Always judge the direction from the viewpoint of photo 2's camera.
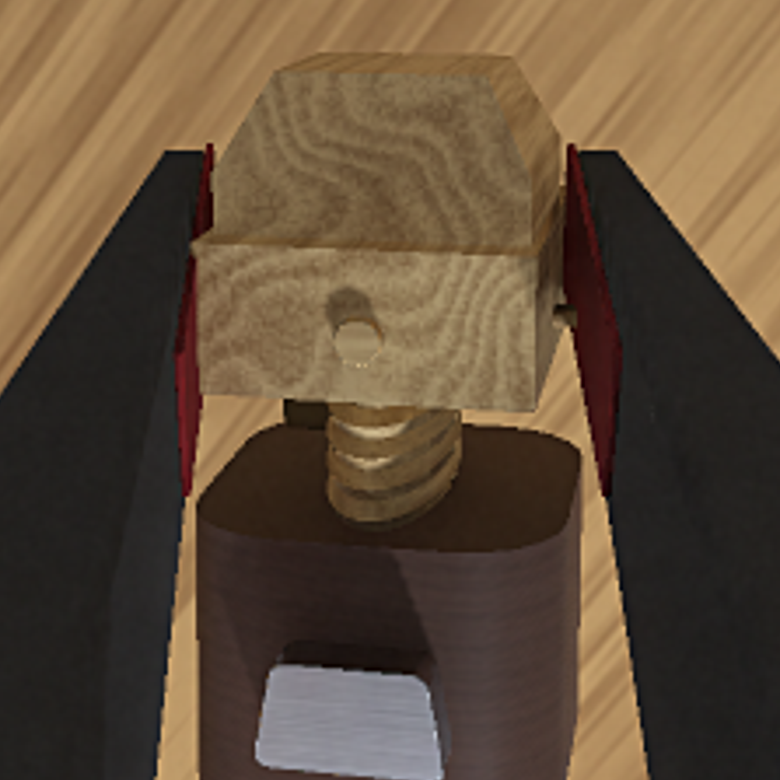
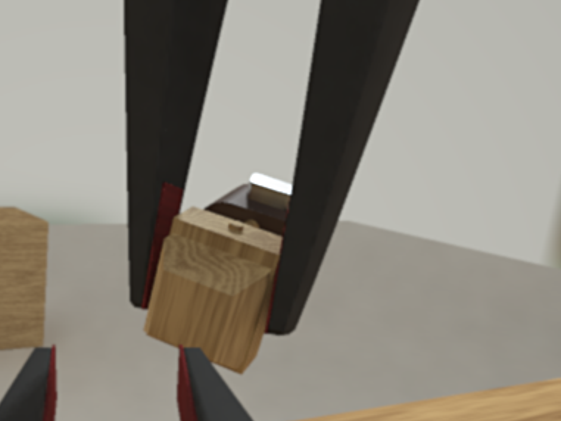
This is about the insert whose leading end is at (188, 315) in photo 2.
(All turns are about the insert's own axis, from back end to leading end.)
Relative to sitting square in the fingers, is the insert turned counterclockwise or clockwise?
clockwise
